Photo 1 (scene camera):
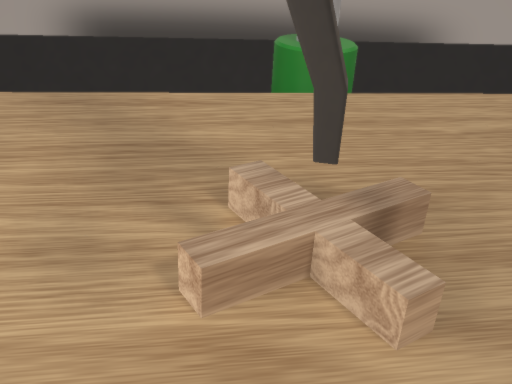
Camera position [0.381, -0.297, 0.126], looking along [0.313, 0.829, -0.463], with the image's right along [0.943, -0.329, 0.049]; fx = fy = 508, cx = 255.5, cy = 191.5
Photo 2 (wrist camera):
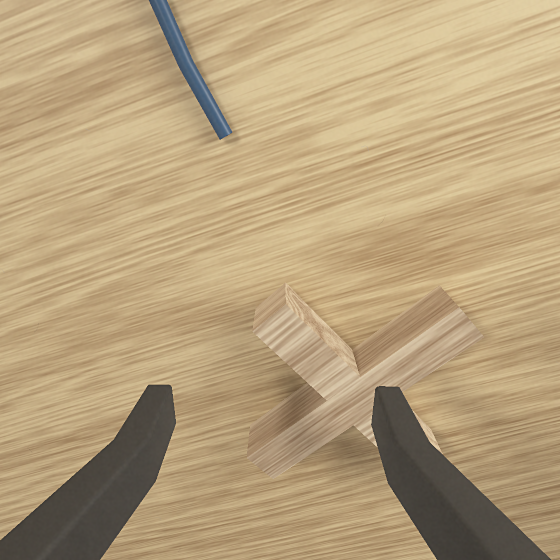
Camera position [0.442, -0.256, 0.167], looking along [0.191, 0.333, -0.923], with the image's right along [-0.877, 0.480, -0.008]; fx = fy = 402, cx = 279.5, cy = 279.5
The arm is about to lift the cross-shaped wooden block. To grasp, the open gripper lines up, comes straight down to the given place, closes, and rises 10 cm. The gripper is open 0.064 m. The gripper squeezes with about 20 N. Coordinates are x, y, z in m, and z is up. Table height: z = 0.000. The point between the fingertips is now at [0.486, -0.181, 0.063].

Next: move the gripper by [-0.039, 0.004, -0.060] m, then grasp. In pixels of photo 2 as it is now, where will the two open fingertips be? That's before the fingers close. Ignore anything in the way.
[284, 287] and [428, 288]

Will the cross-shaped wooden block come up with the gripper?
No
